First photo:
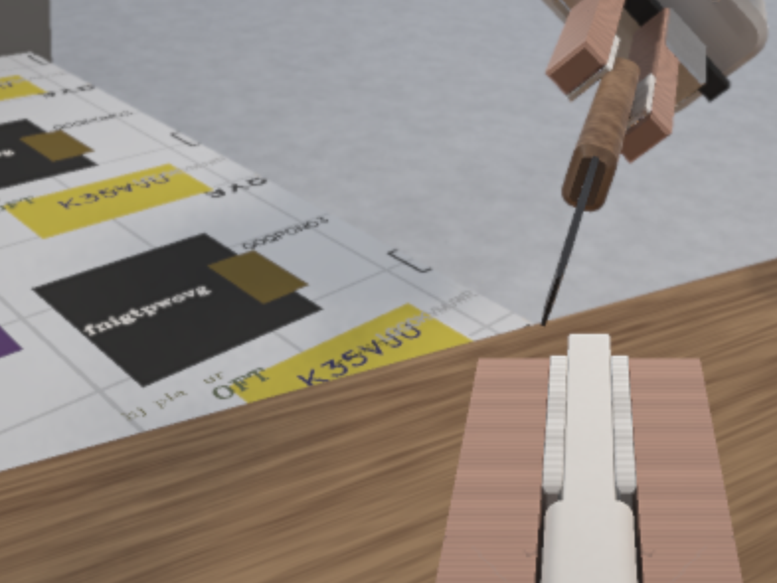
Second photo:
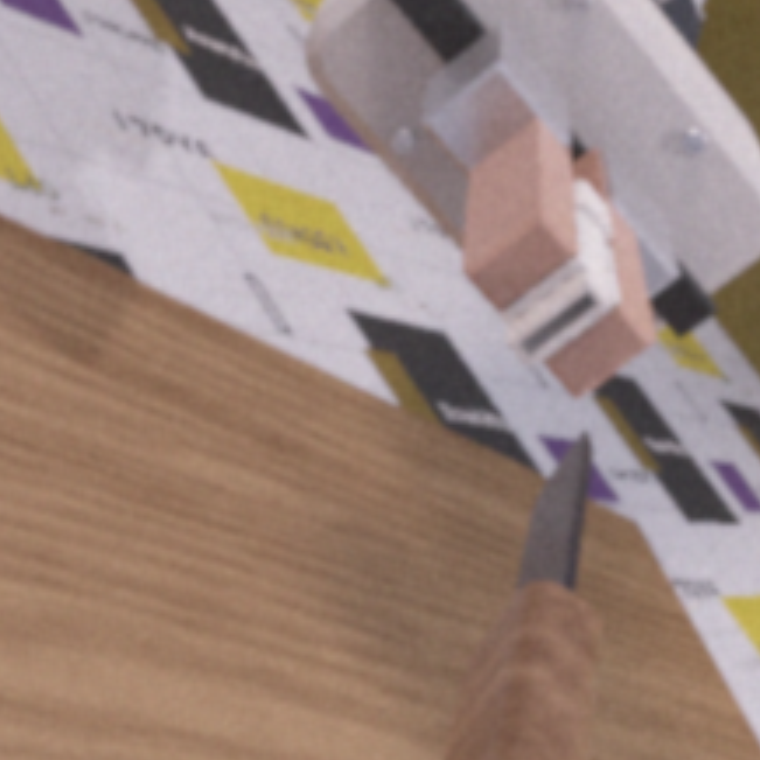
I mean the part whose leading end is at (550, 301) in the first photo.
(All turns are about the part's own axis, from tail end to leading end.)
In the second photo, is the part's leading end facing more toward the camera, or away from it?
Away
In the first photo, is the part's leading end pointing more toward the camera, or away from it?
Toward
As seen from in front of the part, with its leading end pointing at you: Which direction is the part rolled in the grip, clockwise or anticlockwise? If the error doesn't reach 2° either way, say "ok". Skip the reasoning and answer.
Anticlockwise
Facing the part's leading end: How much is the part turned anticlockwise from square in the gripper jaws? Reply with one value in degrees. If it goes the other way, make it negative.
31
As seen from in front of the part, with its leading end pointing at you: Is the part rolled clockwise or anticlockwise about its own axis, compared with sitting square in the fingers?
Anticlockwise
